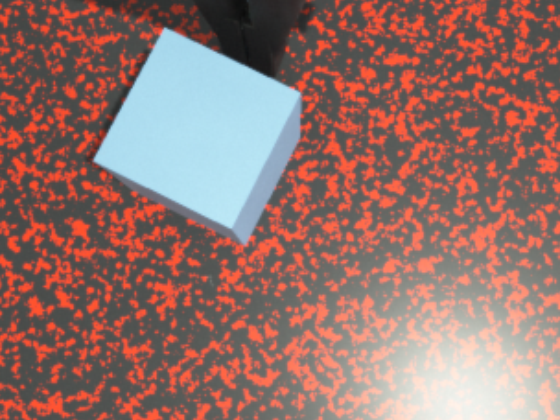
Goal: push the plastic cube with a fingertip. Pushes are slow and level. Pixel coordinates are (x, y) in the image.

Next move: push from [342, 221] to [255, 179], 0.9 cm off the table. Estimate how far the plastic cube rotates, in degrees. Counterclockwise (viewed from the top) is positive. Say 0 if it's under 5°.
0
